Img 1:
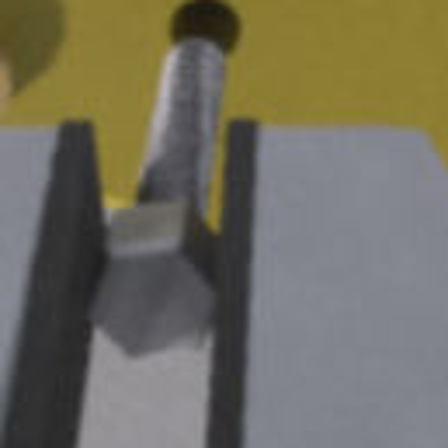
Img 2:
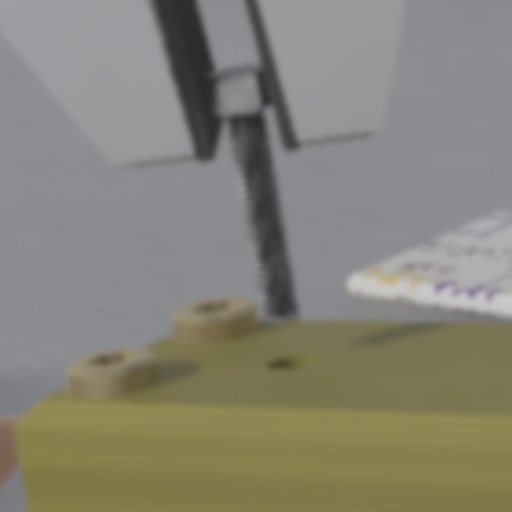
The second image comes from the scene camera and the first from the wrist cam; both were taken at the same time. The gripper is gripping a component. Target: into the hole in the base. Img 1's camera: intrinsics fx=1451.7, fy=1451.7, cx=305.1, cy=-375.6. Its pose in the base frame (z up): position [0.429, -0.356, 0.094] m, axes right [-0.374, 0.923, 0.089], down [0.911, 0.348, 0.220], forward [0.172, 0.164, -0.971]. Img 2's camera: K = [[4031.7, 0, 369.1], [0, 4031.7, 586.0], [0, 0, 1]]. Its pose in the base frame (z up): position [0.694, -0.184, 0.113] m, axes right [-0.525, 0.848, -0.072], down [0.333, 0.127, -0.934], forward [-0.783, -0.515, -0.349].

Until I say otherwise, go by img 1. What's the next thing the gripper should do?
It's lined up and straight, so push it straight in.
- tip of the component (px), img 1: [195, 65]
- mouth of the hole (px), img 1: [205, 30]
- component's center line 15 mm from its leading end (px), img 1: [162, 250]
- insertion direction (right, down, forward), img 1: [-0.01, -0.19, 0.98]
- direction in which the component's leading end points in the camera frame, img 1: [0.01, -0.17, 0.98]
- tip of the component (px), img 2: [280, 318]
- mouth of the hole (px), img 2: [292, 362]
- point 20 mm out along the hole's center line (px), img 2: [251, 92]
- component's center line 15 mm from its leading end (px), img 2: [245, 114]
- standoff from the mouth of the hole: 3 mm
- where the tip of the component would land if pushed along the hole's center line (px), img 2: [287, 363]
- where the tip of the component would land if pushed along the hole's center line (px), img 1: [199, 32]
